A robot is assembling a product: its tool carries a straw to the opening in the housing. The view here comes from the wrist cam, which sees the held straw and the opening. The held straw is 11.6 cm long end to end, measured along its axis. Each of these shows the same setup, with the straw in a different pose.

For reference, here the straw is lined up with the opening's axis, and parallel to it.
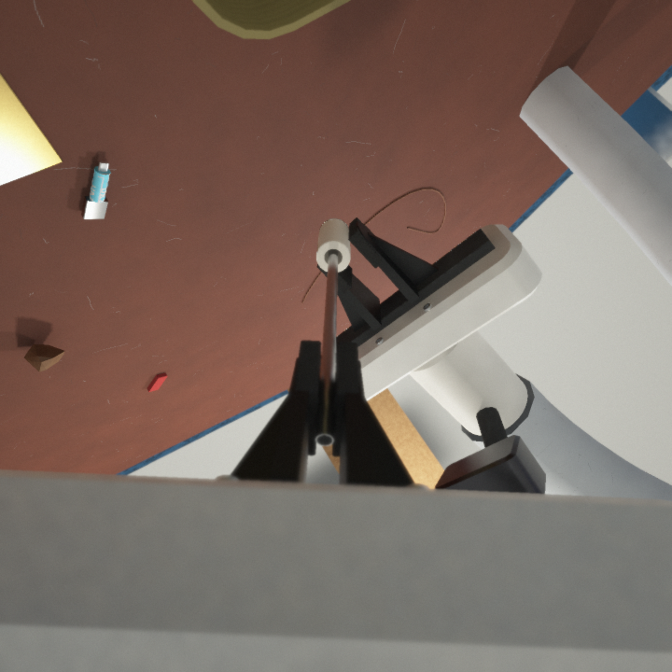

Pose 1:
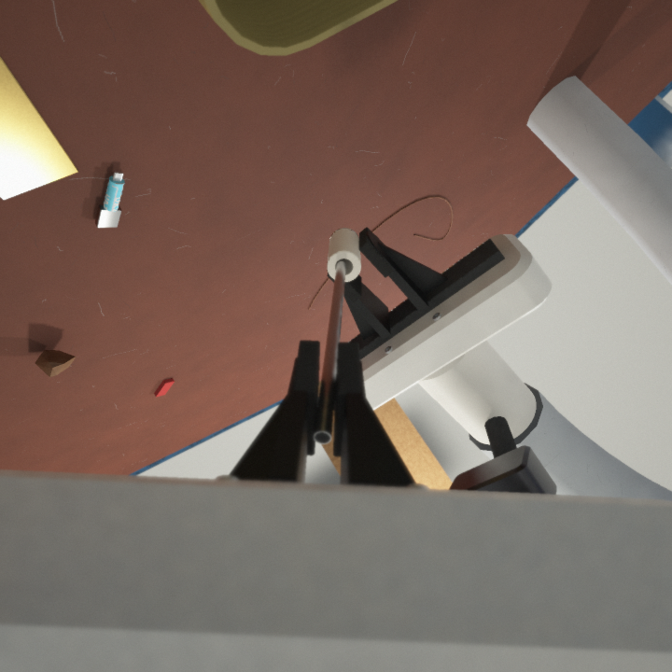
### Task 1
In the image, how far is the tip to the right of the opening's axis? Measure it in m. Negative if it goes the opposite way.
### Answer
-0.0013
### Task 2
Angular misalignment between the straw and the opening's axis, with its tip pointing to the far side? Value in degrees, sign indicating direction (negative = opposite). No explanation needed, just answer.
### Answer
1.7
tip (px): (341, 265)
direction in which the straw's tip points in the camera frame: [0.06, -0.55, 0.84]

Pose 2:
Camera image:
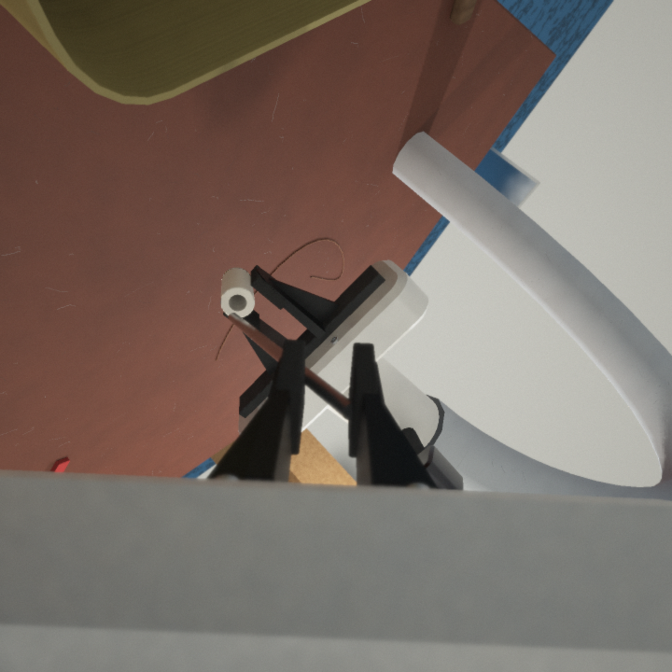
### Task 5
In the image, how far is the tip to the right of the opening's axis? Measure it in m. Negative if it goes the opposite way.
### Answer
-0.0025
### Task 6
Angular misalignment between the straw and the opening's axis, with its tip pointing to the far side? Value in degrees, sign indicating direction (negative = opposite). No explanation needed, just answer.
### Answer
11.2
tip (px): (233, 317)
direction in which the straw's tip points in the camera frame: [-0.47, -0.26, 0.84]

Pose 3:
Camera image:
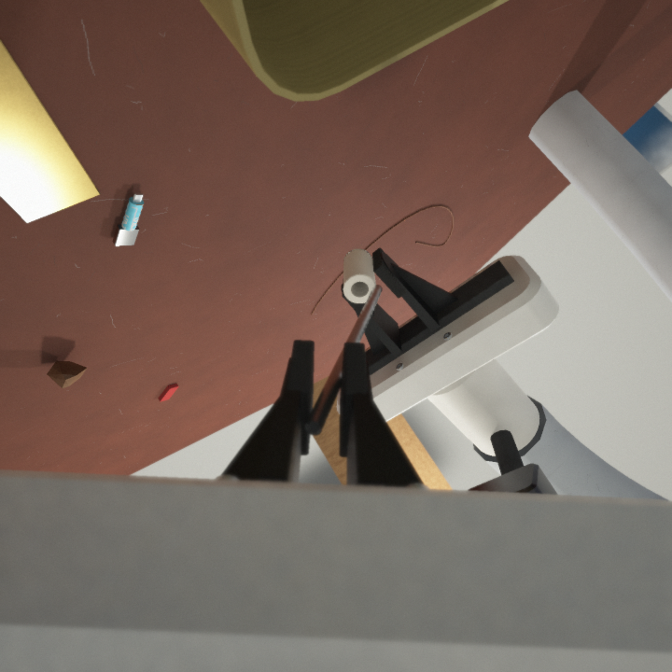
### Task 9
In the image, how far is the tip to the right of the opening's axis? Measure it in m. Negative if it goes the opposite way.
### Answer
0.0092
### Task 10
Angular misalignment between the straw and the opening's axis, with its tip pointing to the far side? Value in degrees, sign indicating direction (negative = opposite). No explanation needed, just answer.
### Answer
11.4
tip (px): (377, 289)
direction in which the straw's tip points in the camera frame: [0.24, -0.42, 0.87]

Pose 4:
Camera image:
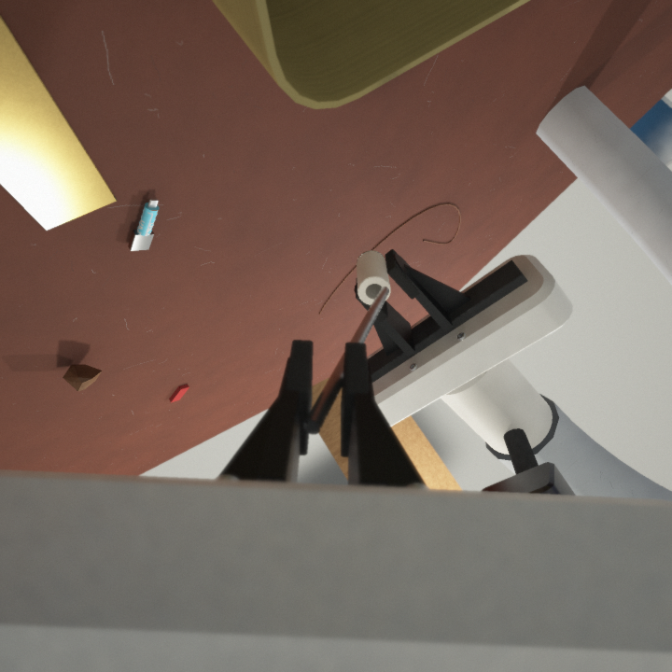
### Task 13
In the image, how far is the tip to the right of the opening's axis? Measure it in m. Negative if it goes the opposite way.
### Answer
0.0054
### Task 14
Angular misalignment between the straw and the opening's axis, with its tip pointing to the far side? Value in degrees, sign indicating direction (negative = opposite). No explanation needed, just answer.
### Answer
13.1
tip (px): (384, 291)
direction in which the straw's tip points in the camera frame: [0.28, -0.41, 0.87]
